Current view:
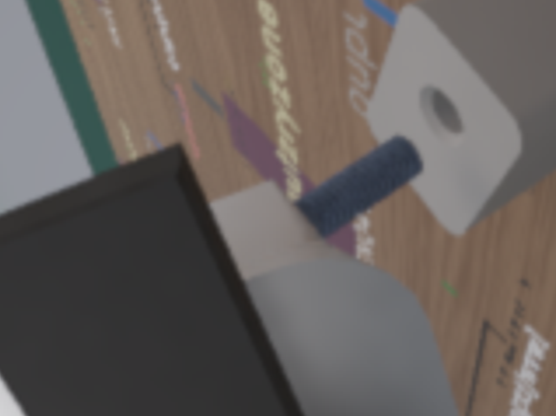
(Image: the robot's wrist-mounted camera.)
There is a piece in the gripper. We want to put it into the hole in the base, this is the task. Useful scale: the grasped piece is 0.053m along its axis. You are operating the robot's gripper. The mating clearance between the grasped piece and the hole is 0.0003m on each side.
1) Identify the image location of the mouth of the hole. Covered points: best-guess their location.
(441, 116)
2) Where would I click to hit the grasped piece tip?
(407, 154)
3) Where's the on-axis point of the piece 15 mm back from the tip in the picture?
(353, 190)
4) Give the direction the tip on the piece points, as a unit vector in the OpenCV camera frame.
[0.81, -0.51, 0.28]
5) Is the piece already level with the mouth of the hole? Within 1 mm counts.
No
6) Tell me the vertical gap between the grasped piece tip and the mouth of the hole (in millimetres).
12
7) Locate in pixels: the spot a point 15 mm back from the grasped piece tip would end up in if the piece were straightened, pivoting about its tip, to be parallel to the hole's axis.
(350, 189)
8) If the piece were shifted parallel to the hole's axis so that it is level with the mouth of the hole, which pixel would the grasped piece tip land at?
(451, 128)
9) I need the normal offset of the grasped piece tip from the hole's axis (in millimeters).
3
